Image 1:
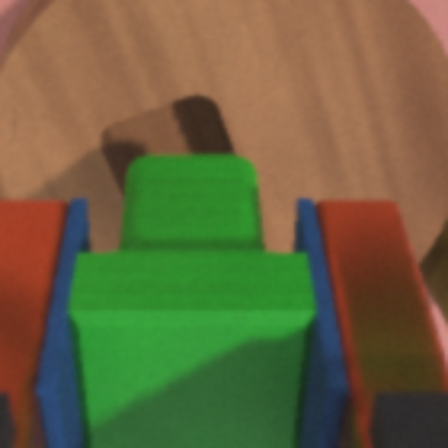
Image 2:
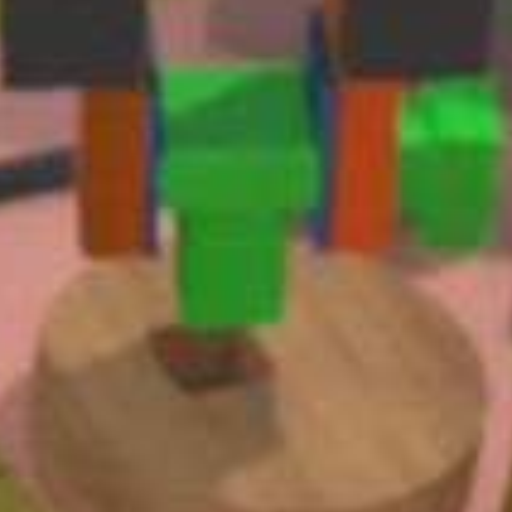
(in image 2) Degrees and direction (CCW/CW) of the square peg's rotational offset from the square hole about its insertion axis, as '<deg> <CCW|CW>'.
19 CW
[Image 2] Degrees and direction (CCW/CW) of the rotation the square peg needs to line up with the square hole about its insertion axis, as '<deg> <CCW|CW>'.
19 CCW
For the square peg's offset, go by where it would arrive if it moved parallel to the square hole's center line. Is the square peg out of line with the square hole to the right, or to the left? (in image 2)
right
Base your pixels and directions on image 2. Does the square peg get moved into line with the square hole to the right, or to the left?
left
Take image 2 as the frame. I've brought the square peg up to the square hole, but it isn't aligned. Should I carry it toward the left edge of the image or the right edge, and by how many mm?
The left edge, 1.6 mm
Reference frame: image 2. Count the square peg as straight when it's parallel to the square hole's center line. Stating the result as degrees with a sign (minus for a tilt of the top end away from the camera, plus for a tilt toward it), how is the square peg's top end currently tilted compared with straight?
+3°
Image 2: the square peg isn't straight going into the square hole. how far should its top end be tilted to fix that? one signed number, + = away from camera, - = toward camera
+3°
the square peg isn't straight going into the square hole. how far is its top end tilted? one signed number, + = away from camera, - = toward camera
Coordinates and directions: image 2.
-3°
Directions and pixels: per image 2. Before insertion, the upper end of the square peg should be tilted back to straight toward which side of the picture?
Right
